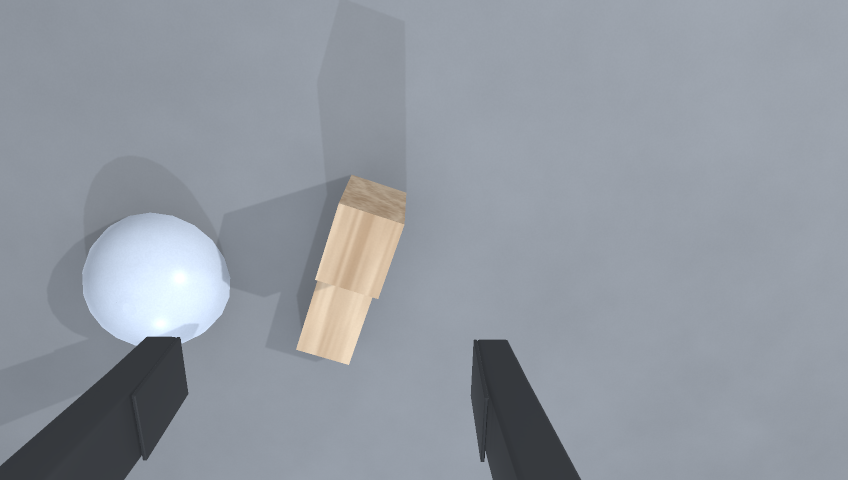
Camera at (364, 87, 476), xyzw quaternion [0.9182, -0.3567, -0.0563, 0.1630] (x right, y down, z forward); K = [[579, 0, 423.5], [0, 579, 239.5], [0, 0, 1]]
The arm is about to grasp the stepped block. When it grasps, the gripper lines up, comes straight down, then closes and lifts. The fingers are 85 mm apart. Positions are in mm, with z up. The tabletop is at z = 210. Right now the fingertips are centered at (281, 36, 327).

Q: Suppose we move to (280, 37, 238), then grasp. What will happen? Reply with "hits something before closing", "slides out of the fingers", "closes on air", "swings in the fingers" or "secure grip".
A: secure grip

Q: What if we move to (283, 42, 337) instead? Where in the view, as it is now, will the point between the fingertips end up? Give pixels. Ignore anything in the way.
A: (310, 368)

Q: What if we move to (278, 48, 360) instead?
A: (263, 419)

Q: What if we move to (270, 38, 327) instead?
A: (296, 383)

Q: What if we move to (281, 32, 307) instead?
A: (346, 341)
